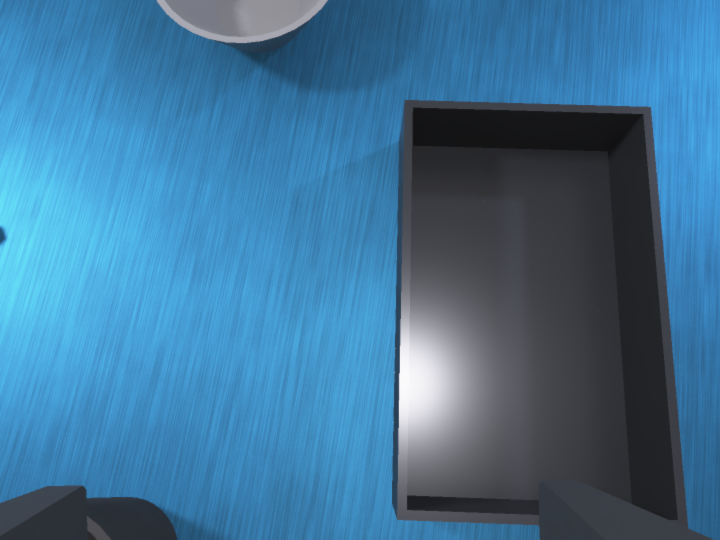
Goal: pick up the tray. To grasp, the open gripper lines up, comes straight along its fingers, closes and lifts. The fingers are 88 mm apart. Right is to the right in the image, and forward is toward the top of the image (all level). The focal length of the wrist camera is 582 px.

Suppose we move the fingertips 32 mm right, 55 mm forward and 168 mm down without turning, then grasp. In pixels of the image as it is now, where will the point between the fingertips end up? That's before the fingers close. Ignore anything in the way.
(406, 334)

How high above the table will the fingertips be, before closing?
15 mm

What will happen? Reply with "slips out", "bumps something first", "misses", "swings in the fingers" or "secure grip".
secure grip
